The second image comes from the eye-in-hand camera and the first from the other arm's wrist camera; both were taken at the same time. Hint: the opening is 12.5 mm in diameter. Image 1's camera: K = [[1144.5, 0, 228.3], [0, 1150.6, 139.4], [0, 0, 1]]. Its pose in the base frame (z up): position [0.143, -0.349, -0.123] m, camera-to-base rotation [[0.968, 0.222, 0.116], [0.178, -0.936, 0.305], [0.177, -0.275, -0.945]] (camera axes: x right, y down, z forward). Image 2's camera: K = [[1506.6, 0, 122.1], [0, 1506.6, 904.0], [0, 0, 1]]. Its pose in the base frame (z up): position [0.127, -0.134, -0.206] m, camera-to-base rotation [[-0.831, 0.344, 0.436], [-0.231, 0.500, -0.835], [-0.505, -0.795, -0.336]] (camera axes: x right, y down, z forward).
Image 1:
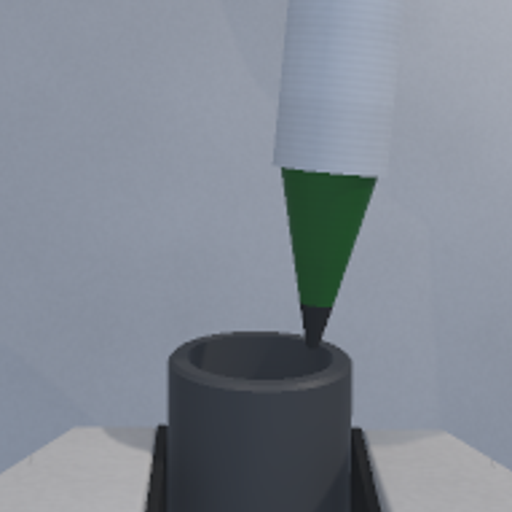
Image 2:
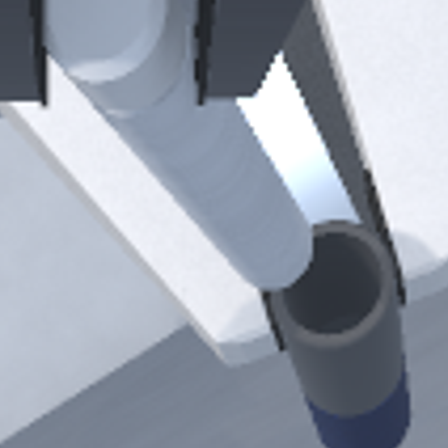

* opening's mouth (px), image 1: (260, 356)
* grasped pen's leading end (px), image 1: (312, 348)
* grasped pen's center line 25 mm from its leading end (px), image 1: (341, 47)
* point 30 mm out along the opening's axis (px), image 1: (265, 0)
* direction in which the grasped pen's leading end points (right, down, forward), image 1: [-0.09, 1.00, 0.03]
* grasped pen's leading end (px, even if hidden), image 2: (292, 275)
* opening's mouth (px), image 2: (331, 283)
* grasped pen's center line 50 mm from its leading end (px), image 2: (207, 156)
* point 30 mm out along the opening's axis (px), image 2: (308, 187)
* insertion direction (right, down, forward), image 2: [0.22, -0.06, 0.97]
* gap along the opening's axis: 1.4 mm
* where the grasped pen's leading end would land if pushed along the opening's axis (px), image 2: (294, 279)
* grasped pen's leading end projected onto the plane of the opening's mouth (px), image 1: (311, 364)

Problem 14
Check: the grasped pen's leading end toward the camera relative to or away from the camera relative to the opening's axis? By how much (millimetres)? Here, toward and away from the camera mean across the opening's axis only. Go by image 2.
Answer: away, 2.1 mm

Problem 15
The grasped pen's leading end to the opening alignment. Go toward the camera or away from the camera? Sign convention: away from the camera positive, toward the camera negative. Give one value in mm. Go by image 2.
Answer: -2.1

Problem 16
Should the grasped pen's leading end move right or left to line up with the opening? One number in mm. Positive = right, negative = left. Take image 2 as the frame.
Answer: 4.3

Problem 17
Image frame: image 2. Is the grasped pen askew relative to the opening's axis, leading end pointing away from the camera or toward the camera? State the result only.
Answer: away

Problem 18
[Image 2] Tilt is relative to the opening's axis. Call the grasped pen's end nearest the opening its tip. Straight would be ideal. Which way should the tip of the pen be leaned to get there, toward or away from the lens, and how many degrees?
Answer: Toward the lens, 5°

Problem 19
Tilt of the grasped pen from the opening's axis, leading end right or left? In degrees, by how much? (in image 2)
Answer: right, 5°

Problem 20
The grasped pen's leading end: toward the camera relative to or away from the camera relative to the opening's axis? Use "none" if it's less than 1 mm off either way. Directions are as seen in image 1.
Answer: toward
